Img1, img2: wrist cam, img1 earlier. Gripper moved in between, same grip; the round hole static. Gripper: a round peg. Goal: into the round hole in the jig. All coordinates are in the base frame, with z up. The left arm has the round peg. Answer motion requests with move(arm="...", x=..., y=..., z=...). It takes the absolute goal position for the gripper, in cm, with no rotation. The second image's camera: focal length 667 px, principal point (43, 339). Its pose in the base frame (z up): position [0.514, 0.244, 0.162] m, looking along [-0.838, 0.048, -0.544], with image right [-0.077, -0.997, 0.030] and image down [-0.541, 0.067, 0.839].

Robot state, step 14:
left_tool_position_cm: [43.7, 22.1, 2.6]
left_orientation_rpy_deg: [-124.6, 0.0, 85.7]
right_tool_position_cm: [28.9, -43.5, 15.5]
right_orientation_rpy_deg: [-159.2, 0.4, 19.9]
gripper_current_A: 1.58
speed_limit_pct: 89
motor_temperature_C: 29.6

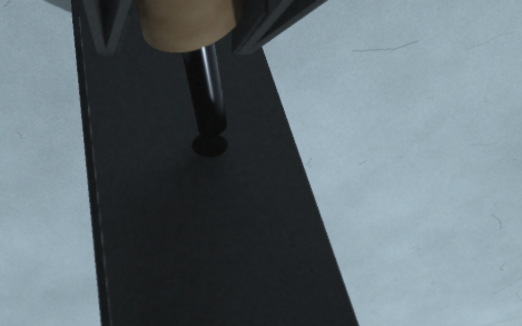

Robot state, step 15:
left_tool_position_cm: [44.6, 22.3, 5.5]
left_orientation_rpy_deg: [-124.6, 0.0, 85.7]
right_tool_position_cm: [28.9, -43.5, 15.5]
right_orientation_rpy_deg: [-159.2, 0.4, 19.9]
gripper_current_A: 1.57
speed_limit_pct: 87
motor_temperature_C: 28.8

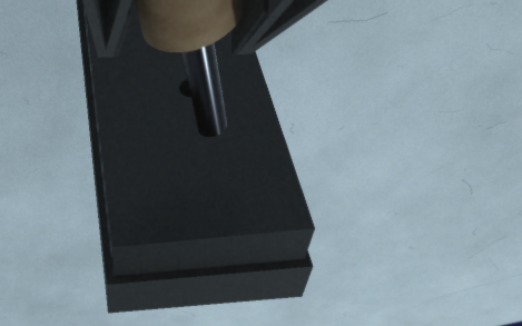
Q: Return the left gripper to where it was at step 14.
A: move(arm="left", x=43.7, y=22.1, z=2.6)
